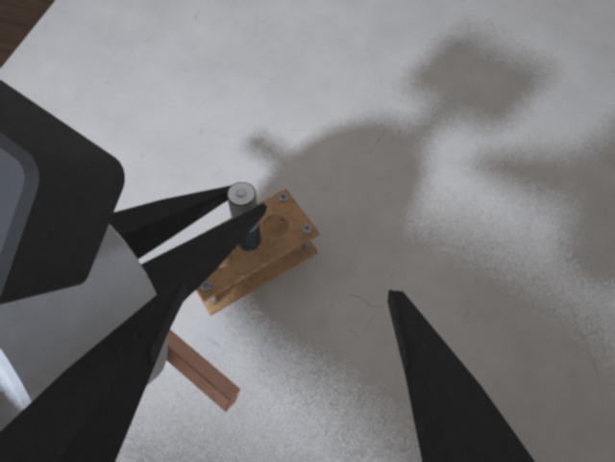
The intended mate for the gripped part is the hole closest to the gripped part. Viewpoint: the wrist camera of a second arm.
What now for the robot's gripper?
It's lined up and straight, so push it straight in.
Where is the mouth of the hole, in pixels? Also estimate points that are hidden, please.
[248, 240]
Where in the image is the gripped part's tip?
[248, 240]
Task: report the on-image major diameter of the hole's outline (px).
26 px
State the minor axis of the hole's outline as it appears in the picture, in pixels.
23 px
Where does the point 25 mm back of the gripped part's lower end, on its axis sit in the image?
[245, 218]
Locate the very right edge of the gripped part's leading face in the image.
[261, 238]
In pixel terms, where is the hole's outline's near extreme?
[250, 251]
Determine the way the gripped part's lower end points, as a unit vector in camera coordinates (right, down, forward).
[-0.03, 0.49, 0.87]
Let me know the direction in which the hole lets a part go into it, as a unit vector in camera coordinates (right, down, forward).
[-0.03, 0.48, 0.88]
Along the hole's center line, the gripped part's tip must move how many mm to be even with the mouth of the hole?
0 mm
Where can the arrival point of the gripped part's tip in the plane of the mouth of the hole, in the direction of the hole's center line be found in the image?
[248, 240]
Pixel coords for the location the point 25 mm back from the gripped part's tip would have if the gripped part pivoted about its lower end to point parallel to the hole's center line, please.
[245, 219]
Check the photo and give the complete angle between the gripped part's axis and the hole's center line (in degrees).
0.4°
